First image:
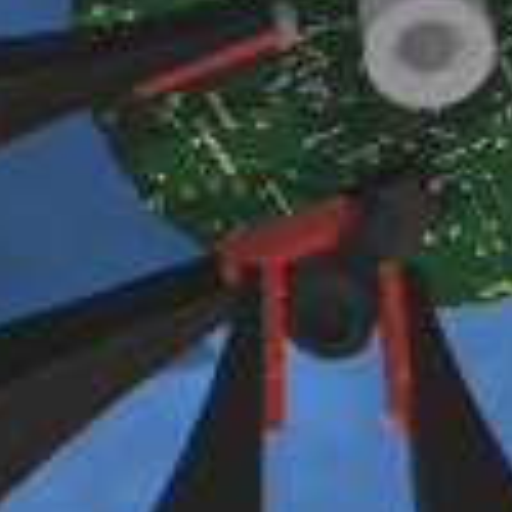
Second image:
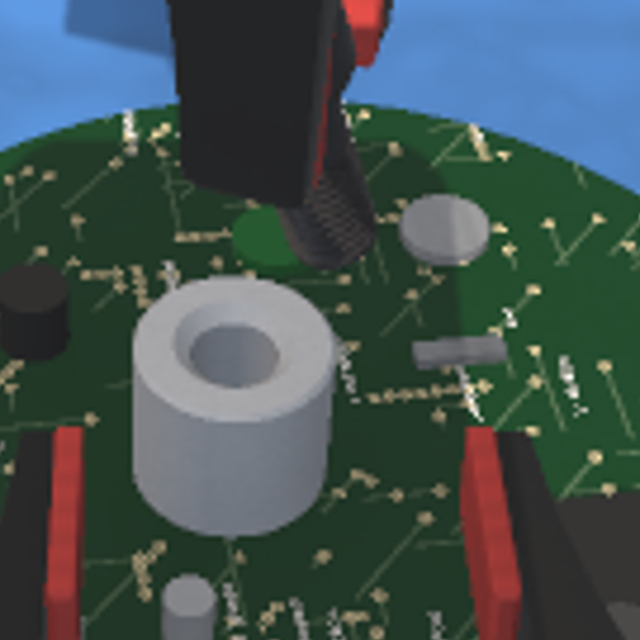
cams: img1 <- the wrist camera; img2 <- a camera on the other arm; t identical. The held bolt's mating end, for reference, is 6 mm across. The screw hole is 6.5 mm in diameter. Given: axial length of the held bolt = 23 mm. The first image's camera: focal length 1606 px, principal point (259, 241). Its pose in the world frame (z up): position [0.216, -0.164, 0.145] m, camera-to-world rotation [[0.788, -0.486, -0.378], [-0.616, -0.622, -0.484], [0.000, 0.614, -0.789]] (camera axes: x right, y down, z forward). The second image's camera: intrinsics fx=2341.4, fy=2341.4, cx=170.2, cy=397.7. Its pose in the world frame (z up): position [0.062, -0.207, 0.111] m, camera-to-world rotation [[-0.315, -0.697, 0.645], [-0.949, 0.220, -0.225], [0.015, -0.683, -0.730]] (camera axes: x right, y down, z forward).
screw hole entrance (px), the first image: (430, 54)
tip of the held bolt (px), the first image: (376, 217)
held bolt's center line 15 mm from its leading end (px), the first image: (343, 283)
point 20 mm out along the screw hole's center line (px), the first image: (446, 156)
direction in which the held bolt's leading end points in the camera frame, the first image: [0.27, -0.44, 0.86]
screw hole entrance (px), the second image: (235, 343)
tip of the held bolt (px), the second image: (333, 233)
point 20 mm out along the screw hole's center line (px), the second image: (245, 133)
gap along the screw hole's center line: 19.6 mm
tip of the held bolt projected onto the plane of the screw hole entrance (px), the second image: (315, 438)
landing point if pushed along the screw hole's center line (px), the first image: (366, 116)
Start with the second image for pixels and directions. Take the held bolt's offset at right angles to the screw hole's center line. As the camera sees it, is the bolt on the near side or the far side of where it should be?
the near side
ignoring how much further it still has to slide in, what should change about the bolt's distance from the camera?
make it farther
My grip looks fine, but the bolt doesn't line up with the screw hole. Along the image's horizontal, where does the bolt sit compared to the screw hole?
To the right of it.
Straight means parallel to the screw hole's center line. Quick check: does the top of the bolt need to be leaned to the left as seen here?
No.
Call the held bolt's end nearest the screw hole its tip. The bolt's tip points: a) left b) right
b
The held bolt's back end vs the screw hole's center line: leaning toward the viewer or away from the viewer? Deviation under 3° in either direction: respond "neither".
toward
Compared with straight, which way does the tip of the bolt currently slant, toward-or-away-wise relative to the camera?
Away from the camera
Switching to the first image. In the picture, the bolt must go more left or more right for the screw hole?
More right
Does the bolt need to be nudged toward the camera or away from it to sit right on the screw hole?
Toward it
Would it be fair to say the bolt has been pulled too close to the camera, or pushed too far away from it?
pushed
